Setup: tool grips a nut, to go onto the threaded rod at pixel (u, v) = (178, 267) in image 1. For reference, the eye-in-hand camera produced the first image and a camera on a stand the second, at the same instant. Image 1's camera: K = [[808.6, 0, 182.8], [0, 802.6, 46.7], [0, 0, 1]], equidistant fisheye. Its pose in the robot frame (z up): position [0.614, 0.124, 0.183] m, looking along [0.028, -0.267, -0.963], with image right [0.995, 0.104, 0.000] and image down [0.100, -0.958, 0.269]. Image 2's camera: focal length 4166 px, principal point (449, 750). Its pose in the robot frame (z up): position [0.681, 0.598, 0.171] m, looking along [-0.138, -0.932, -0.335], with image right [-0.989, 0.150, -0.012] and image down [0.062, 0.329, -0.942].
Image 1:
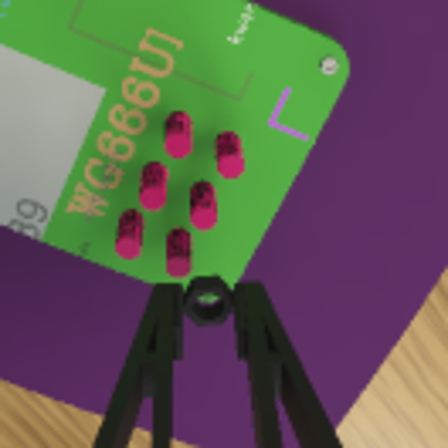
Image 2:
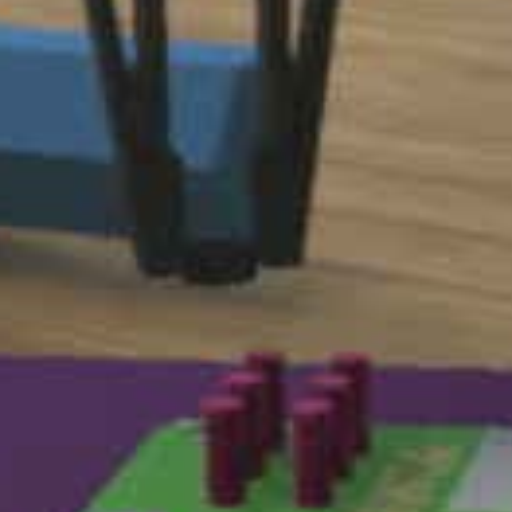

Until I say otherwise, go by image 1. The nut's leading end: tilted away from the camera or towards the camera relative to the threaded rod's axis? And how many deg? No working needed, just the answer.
3° towards
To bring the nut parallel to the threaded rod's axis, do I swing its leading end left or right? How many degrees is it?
1° right
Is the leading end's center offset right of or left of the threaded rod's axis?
right
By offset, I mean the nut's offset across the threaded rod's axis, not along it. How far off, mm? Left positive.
-6.1 mm
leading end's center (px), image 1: (207, 293)
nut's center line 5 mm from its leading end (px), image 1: (208, 307)
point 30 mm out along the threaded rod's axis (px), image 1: (177, 347)
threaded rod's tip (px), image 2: (265, 353)
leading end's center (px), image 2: (220, 280)
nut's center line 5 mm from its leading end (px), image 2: (218, 245)
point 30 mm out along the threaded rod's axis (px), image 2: (259, 141)
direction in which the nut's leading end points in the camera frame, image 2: [0.04, 0.96, 0.29]
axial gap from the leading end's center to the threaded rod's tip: 1.09 cm
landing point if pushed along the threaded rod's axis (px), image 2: (222, 356)
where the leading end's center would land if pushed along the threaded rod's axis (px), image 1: (206, 267)
